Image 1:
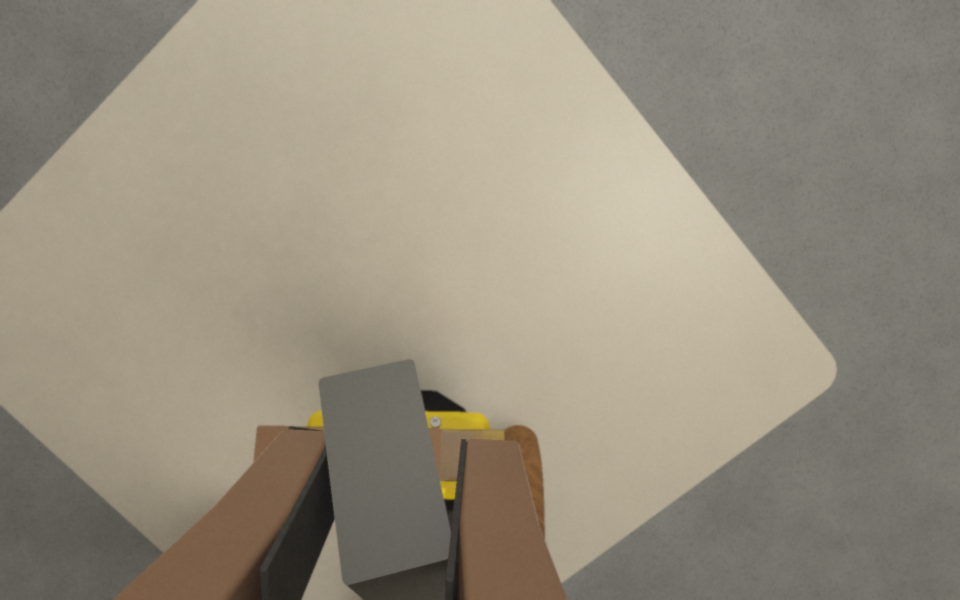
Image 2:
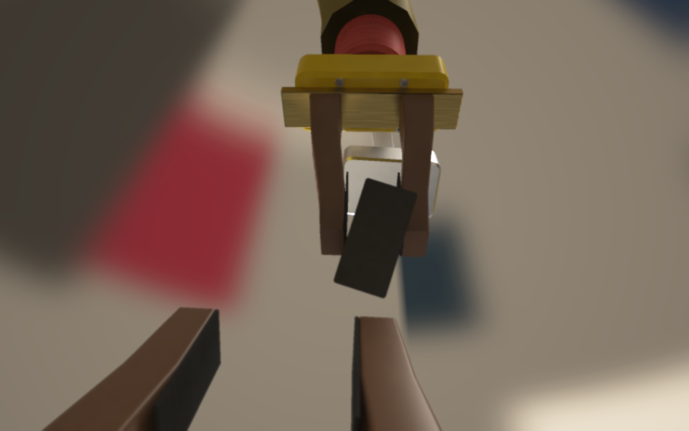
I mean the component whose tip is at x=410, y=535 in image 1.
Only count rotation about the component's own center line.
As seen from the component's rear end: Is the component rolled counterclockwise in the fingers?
yes
